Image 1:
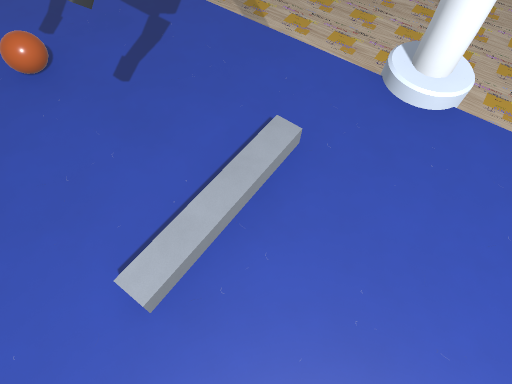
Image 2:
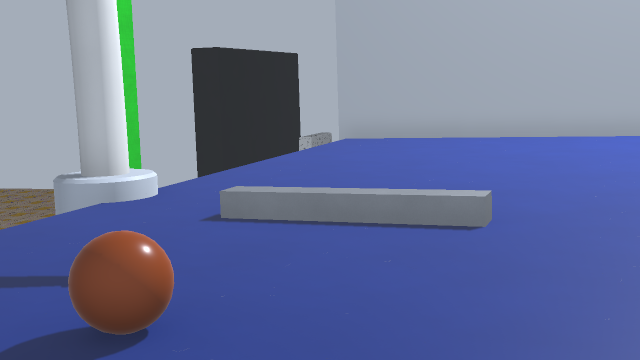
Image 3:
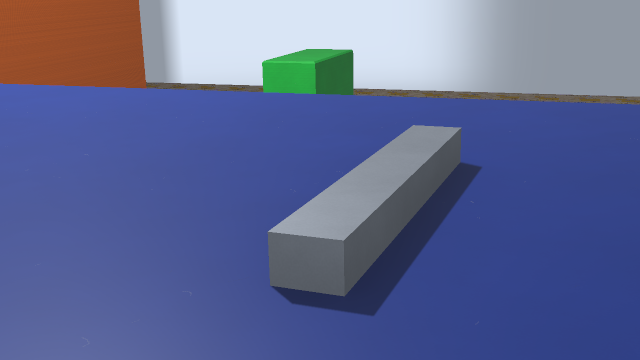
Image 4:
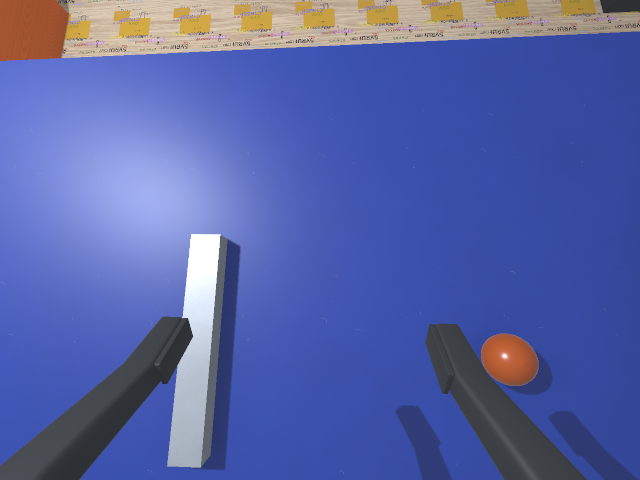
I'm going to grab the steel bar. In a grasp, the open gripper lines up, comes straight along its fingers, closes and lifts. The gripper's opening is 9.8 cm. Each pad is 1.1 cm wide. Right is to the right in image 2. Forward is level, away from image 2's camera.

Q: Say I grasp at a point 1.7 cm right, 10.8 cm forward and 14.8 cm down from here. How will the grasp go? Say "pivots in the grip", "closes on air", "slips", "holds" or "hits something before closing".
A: holds
